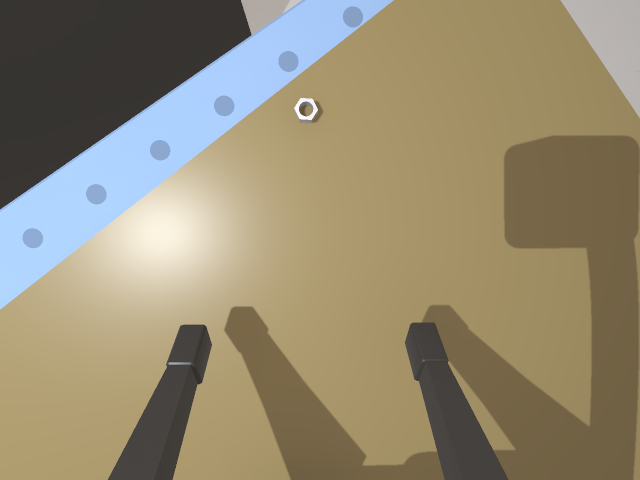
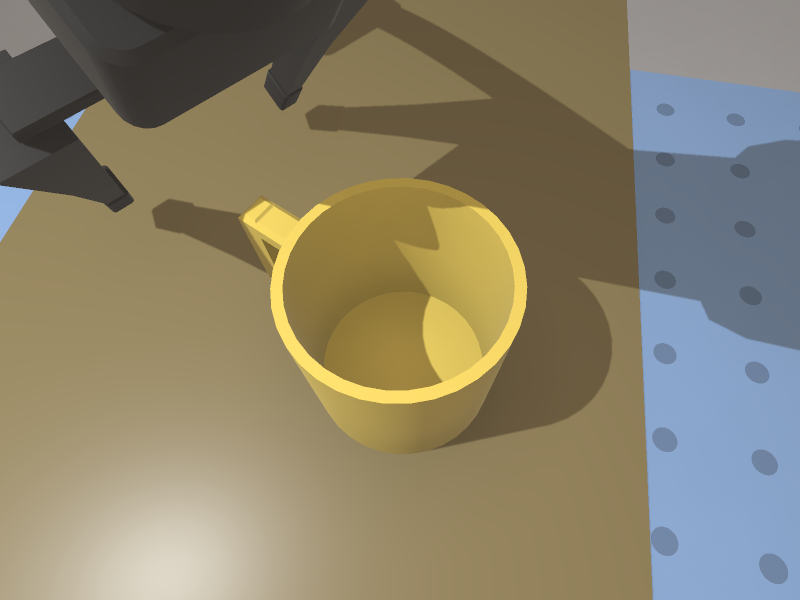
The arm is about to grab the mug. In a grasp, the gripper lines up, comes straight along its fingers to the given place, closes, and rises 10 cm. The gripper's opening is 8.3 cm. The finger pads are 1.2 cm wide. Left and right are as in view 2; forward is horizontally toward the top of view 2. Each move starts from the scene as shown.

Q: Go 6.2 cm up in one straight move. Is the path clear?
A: Yes.

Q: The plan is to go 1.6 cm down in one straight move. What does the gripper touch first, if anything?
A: Nothing

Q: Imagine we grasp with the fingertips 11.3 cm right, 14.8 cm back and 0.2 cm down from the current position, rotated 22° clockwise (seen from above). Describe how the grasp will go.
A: The fingers miss it, and close on air.

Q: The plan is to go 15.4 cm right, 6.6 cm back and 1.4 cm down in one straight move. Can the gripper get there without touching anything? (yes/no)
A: no

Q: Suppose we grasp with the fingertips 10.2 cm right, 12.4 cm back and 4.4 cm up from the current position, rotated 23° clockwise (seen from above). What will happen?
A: It's held firmly, and lifts cleanly.

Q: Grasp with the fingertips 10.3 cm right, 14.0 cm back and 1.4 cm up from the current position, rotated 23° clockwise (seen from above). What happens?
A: It slips out as the fingers close.

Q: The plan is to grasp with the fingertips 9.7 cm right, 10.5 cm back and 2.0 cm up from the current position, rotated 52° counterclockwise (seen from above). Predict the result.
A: It's held firmly, and lifts cleanly.
